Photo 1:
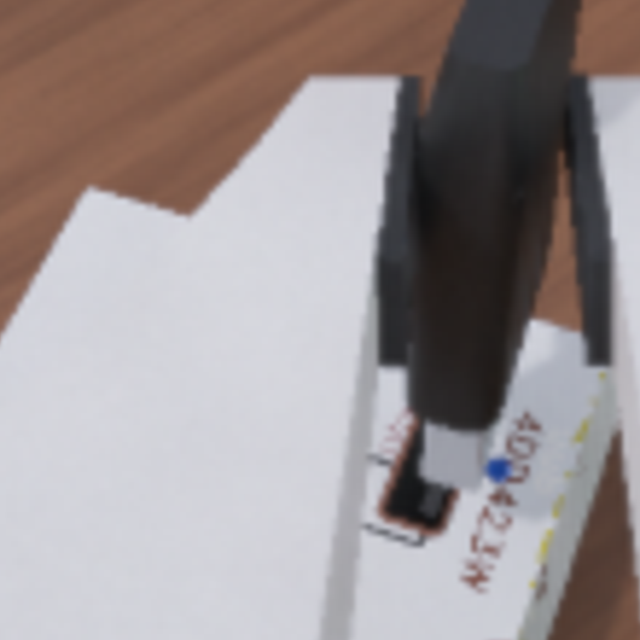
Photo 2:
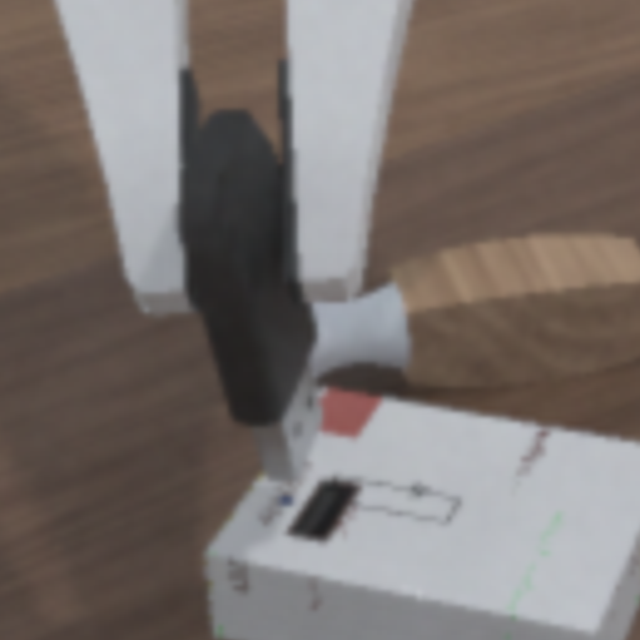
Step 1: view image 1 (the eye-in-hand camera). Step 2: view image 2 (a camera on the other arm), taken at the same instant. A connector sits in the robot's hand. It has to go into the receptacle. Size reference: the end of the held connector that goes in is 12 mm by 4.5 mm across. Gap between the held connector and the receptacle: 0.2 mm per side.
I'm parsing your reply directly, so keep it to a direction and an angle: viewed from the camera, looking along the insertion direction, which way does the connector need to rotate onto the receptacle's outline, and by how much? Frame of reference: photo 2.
clockwise 4.9°
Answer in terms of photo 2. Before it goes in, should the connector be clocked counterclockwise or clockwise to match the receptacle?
clockwise
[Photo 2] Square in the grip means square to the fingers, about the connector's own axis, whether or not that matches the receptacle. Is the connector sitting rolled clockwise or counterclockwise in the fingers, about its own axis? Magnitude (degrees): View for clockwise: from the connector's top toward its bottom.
15.2° clockwise
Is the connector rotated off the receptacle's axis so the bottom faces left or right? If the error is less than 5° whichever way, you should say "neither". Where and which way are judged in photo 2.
right
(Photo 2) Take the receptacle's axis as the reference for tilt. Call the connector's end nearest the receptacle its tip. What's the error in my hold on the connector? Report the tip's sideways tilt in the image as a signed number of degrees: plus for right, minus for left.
8.0°
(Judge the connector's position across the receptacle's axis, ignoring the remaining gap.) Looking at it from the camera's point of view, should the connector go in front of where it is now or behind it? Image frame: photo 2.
front
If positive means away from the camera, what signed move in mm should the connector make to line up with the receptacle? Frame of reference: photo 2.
-1.8 mm
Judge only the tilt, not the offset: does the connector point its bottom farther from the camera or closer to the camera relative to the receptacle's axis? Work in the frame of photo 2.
farther
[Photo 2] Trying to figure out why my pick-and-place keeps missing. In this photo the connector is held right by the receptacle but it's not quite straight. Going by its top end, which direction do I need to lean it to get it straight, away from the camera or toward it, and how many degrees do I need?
Away from the camera, 7.4°
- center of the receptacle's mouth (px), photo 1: (437, 450)
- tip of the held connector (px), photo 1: (470, 420)
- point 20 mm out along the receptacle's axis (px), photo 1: (413, 328)
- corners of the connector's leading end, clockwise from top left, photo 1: (463, 349), (518, 364), (478, 496), (420, 479)
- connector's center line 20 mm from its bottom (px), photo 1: (486, 253)
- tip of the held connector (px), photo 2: (295, 449)
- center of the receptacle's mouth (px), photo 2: (324, 509)
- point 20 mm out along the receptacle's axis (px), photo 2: (316, 376)
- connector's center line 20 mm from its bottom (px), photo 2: (262, 326)
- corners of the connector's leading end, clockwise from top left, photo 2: (291, 416), (324, 418), (299, 483), (264, 481)
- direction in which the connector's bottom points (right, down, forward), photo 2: [0.13, 0.68, 0.72]
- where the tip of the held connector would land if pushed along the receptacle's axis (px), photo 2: (298, 503)
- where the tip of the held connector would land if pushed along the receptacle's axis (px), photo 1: (479, 468)
